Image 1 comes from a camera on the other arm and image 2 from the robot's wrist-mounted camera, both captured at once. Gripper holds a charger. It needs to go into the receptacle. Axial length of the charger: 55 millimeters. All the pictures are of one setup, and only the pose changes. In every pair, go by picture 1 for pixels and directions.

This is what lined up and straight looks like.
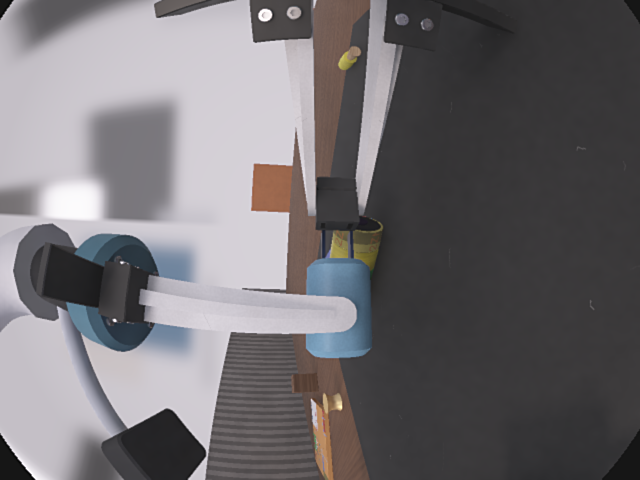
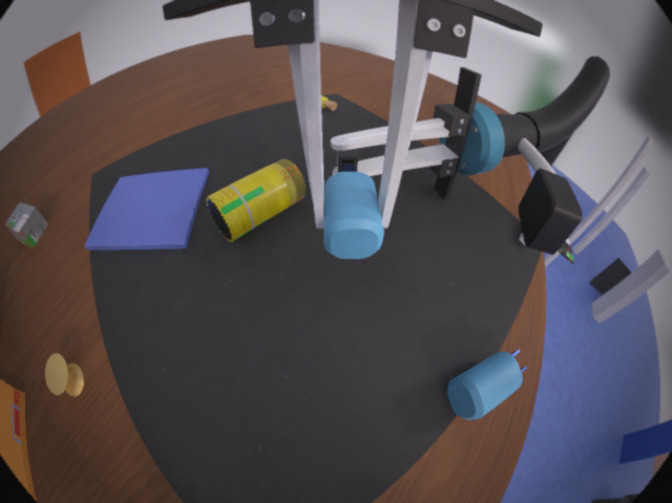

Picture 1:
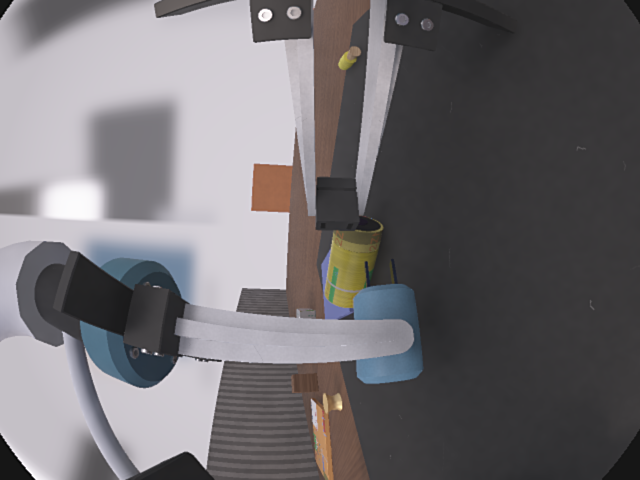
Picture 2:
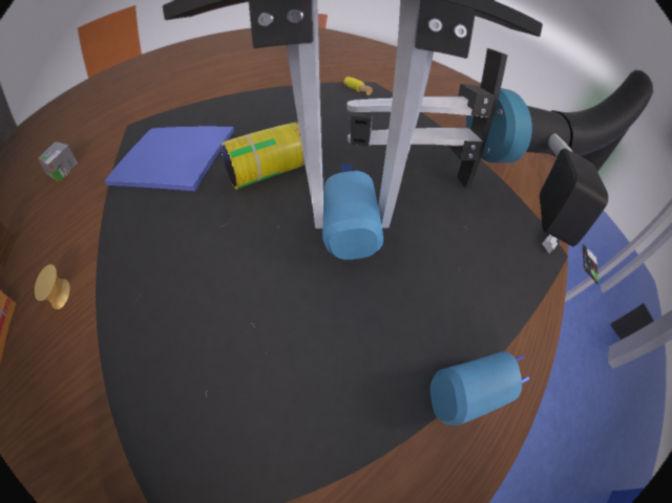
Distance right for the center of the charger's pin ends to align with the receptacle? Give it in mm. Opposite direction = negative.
-19.4

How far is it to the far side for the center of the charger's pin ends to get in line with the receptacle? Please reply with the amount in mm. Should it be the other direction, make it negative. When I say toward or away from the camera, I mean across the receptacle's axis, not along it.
-9.0

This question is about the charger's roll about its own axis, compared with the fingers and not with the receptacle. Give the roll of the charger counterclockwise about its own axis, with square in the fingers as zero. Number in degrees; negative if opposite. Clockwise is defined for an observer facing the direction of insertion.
11

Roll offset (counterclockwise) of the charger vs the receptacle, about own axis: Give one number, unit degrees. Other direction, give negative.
11

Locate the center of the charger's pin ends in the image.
(378,262)

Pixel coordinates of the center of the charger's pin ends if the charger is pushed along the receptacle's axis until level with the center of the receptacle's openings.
(376,230)

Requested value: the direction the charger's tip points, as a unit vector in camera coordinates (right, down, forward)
[-0.01, -0.84, 0.55]

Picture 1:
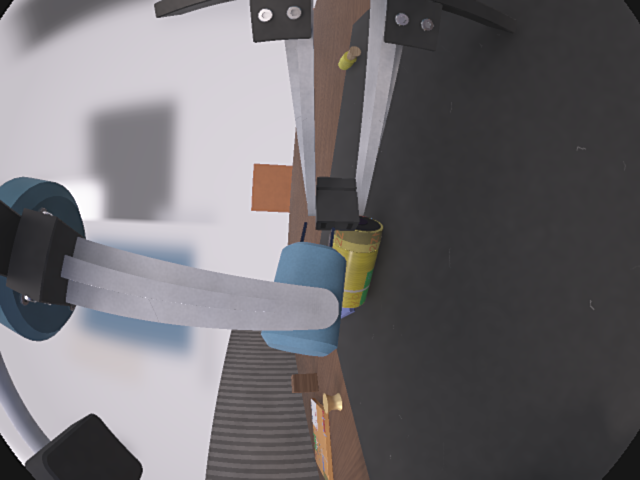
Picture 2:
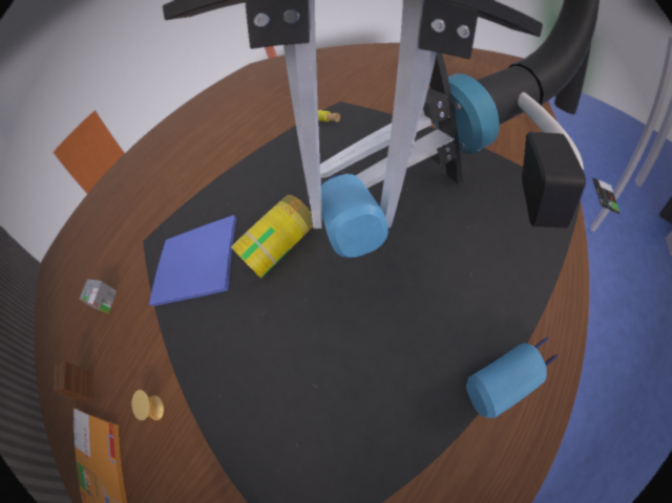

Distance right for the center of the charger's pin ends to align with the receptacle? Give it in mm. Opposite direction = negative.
8.3

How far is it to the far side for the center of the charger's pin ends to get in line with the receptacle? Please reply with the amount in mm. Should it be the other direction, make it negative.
2.5

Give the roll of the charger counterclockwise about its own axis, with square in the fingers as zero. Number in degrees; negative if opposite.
18

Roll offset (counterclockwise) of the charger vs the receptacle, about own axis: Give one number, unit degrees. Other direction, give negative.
-4

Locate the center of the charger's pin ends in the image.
(318,228)

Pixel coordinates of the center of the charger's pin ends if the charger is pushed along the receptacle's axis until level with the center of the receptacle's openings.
(318,224)

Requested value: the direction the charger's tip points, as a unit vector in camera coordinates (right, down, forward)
[0.14, -0.79, 0.59]

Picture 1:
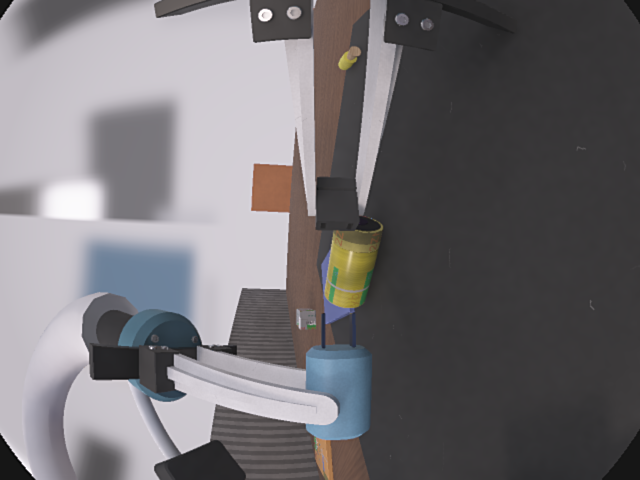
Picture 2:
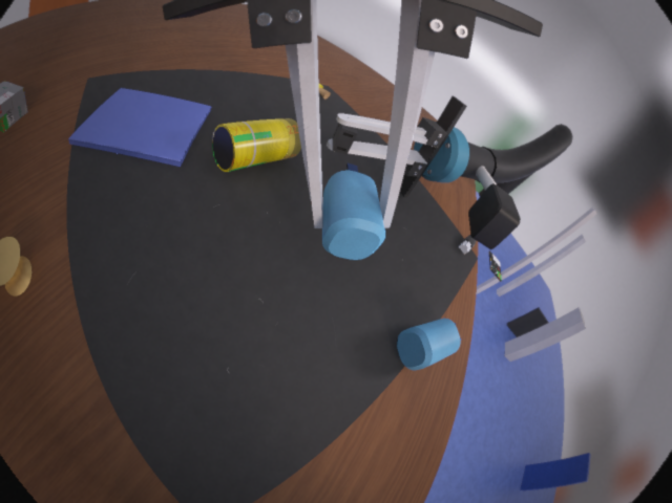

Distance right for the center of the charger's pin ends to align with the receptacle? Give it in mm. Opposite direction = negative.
0.0

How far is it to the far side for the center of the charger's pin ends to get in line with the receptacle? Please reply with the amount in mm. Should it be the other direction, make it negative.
-0.1

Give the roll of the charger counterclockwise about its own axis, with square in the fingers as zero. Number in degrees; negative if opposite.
-21

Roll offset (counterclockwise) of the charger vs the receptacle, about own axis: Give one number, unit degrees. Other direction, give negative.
0

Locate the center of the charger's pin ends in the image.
(338,313)

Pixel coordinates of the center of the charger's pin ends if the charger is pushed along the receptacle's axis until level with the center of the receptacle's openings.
(336,226)

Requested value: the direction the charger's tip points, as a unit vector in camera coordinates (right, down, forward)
[0.00, -0.93, 0.38]
